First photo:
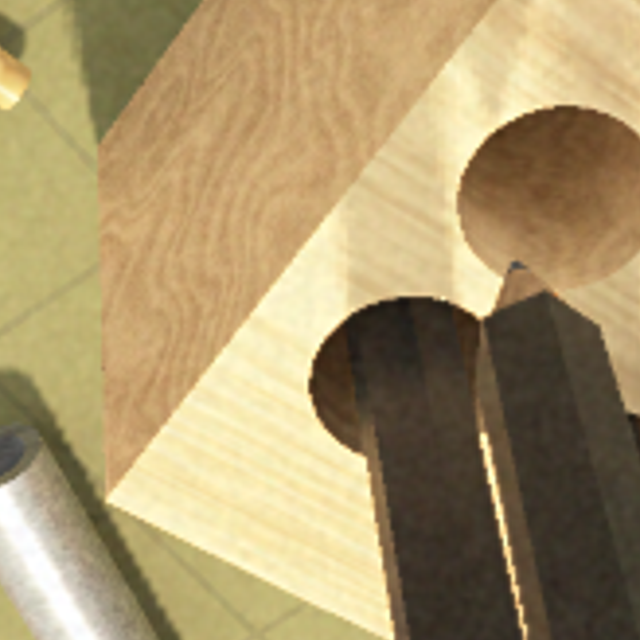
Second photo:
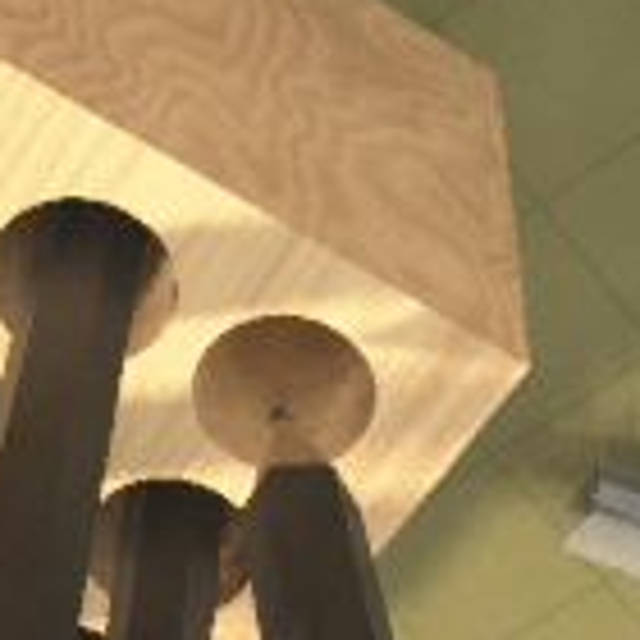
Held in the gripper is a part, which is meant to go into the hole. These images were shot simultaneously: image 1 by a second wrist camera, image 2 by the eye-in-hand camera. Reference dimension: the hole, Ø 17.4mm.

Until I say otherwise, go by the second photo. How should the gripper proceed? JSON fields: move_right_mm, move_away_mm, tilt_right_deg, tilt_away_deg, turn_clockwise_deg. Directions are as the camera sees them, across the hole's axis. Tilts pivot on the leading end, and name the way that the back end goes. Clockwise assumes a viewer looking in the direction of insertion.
{"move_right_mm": 0.4, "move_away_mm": 5.2, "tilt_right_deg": -8, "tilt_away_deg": 3, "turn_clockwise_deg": 0}
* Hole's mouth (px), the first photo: (560, 200)
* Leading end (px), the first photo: (515, 266)
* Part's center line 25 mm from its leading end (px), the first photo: (549, 401)
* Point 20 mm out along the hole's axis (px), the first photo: (598, 327)
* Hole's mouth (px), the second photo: (284, 395)
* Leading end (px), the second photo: (278, 410)
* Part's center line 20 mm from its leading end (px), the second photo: (304, 532)
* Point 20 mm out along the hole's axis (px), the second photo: (276, 519)
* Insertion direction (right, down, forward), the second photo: [0.00, -0.62, 0.79]
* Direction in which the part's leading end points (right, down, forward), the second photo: [-0.14, -0.57, 0.81]
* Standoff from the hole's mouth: 10.8 mm
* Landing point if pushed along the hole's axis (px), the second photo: (282, 346)
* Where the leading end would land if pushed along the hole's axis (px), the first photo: (498, 199)
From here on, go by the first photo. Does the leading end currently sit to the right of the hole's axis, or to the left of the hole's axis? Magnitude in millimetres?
Left, 5.0 mm
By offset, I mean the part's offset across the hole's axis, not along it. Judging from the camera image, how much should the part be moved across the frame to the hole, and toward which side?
5.0 mm toward the right
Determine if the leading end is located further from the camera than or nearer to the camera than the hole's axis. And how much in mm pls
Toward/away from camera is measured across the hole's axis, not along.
Nearer, 1.6 mm
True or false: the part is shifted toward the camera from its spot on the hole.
True
